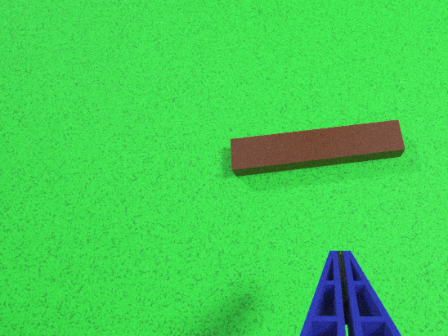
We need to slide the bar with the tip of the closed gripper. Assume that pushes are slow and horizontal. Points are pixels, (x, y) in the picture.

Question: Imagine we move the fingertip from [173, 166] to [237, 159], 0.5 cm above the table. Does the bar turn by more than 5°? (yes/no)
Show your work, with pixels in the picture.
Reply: In the picture, it goes mostly right.
The center of mass is at [317, 148].
The push's line passes through the center of mass.
Pushing right, through the center of mass, slides it with almost no turn.
Answer: no
